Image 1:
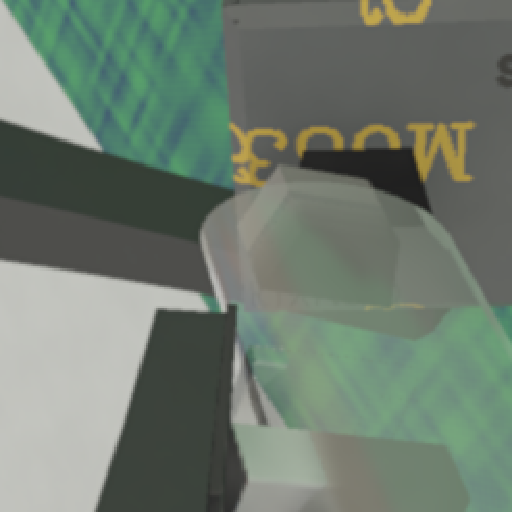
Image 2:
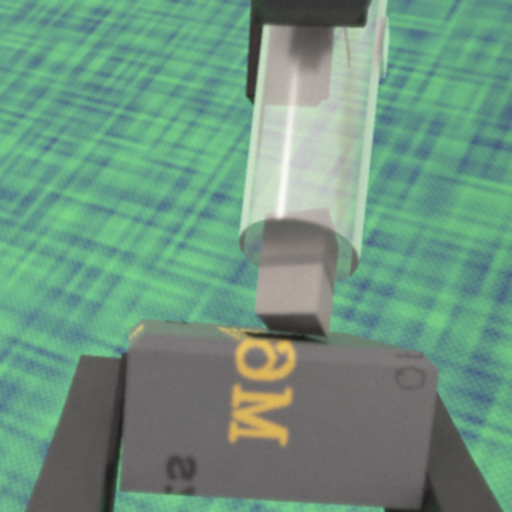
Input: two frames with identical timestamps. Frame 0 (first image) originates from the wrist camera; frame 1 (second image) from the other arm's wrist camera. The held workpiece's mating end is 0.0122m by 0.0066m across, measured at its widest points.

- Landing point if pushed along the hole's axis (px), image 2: x=290, y=339

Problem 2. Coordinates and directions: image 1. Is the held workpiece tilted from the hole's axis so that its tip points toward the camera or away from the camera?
Toward

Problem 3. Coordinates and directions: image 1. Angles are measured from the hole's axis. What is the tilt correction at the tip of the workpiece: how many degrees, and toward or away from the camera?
3° away from the camera
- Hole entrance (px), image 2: x=280, y=336
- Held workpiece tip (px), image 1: x=310, y=202
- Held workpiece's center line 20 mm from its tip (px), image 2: x=312, y=142
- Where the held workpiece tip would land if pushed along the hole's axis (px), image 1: x=310, y=193

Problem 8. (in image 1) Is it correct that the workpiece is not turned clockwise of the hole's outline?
No

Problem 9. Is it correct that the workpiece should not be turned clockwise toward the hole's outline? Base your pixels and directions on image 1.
Yes
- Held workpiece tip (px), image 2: x=292, y=324

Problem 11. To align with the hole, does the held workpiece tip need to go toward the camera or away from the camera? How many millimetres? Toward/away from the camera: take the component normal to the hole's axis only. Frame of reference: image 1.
0 mm
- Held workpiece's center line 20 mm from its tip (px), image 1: x=369, y=334
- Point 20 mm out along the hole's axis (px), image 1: x=361, y=312
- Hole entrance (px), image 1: x=358, y=189

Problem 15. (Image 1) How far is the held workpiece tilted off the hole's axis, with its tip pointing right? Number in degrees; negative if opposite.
-14

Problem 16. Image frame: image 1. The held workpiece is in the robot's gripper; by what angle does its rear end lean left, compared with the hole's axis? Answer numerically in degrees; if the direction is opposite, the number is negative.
-14

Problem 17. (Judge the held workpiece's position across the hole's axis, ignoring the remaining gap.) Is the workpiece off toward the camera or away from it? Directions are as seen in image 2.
toward

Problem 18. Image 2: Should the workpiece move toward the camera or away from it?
away
